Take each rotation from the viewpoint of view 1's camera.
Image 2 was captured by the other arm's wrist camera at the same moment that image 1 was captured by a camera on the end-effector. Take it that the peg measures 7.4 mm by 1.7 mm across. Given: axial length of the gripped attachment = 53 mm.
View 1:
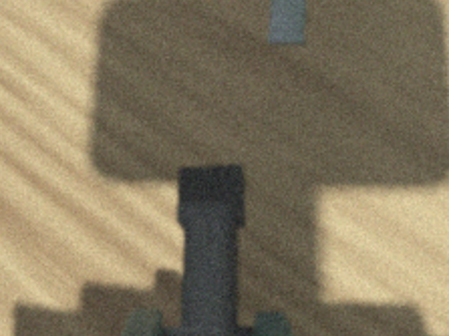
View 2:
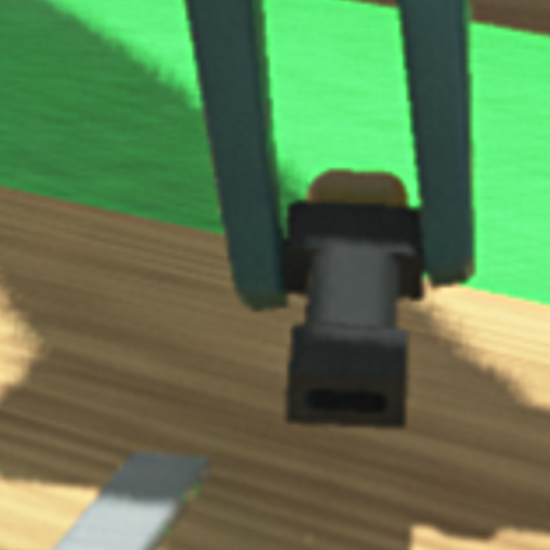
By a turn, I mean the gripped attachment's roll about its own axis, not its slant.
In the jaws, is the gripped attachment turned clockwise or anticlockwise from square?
anticlockwise

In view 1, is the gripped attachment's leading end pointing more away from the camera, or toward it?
away

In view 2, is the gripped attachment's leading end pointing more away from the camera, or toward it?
toward
